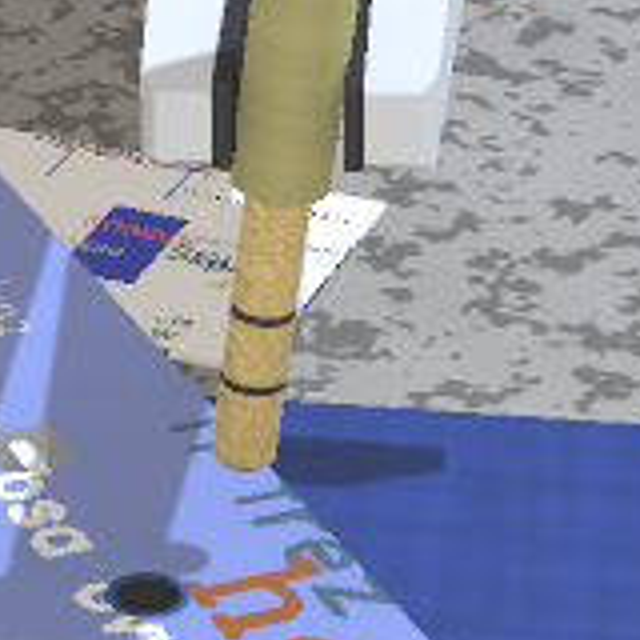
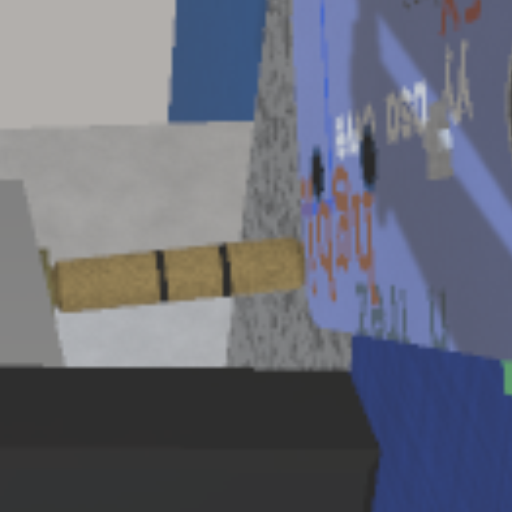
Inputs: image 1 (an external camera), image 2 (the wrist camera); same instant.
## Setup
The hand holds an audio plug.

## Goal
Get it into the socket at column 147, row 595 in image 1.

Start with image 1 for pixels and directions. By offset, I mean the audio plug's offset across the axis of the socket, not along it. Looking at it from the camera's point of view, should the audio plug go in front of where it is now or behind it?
front
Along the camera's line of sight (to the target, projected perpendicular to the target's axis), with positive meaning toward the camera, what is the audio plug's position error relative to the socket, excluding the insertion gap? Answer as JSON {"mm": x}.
{"mm": -10.0}
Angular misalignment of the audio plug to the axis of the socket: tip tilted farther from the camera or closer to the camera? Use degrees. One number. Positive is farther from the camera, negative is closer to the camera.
+0.3
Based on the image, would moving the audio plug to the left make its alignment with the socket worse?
No
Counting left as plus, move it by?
8.8 mm
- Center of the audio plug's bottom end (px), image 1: (242, 460)
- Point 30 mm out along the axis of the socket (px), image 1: (154, 320)
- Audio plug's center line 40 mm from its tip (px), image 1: (293, 83)
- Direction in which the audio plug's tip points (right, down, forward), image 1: [-0.10, 0.79, 0.60]
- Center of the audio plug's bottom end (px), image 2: (303, 262)
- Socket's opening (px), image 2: (368, 159)
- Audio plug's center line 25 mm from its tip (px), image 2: (93, 283)
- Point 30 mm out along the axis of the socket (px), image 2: (124, 167)
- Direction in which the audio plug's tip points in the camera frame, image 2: [0.99, -0.11, -0.04]
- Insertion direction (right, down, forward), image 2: [1.00, -0.03, -0.01]
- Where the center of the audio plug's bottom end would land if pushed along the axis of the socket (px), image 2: (384, 259)
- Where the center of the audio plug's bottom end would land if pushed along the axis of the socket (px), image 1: (238, 544)
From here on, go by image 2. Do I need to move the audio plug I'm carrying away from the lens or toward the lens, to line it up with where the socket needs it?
I need to move it away from the lens.
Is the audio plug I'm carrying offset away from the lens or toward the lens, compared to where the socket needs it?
It's offset toward the lens.
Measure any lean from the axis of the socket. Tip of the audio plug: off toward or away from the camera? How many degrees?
Toward, 2.1°
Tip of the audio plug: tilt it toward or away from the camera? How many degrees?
Away, 2.1°
